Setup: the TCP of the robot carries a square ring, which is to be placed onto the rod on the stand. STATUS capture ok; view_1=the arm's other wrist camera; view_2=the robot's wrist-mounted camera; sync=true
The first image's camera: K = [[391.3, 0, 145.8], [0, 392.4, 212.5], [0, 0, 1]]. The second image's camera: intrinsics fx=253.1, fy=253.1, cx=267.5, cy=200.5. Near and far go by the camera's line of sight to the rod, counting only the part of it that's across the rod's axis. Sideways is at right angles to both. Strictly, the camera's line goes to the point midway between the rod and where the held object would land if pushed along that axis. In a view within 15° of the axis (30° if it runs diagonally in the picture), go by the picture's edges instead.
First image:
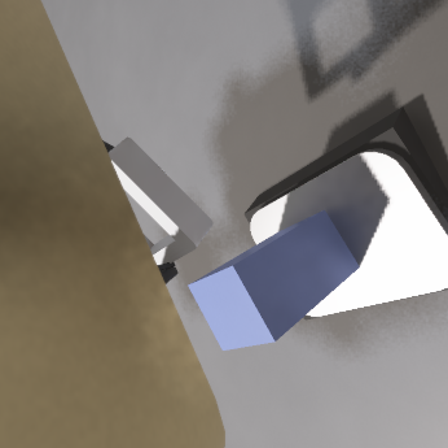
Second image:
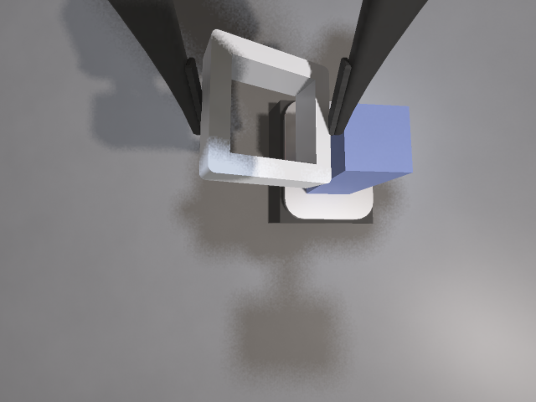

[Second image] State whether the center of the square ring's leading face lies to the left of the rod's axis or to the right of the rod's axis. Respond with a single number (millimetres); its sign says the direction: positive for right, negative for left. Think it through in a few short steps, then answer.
Leading end at (260, 126), rod at (378, 137)
Gap along the axis ≈ 7.5 mm
Pushed straight on, it lands at (258, 136)
Its miss has a component of 119.3 px left
Scale that way ≈ 3.02 px/mm
Offset = 119.3 / 3.02 = 39.5 mm
So: -39.5

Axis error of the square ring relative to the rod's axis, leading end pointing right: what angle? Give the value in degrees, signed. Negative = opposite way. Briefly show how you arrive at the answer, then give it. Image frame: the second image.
Leading end at (260, 126)
10 mm back along its center line: (276, 112)
If it were straight, that would be at (262, 110)
The difference has a component of 14.1 px right
At about 3.98 px/mm, that's 14.1 / 3.98 = 3.5 mm
Its tail end leans asin(3.5 / 10) = 20° that way, so its leading end points left
So: -20

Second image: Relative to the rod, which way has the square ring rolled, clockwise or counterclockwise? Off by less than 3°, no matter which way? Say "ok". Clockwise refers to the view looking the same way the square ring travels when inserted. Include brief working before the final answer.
Across its leading end, its midline runs from (259, 184) to (260, 71)
Matched to the rod, that would run from (259, 184) to (260, 71)
So it's rolled about 0°
So: ok

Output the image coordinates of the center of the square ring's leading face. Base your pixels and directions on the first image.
(144, 204)

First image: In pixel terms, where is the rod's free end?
(227, 310)

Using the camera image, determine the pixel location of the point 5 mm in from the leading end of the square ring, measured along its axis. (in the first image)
(135, 214)

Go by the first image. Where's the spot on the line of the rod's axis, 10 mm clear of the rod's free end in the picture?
(204, 326)

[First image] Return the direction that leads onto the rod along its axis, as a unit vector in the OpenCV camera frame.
[0.76, -0.30, 0.58]

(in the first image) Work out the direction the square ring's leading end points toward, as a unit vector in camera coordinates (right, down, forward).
[0.55, -0.60, 0.59]

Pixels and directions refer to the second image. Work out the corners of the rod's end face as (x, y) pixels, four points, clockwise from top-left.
(343, 102), (409, 106), (412, 172), (345, 170)

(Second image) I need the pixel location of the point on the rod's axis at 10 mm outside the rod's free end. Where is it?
(395, 125)

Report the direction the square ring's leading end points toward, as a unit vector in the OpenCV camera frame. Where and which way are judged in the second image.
[-0.44, 0.09, 0.90]

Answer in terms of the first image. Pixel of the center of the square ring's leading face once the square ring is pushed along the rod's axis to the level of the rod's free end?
(162, 197)

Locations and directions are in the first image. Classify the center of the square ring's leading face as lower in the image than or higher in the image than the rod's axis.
higher

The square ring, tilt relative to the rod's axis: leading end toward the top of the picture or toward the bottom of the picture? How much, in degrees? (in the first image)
up, 21°

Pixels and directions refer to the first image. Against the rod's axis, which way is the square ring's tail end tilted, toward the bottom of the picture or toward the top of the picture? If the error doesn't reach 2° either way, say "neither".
down
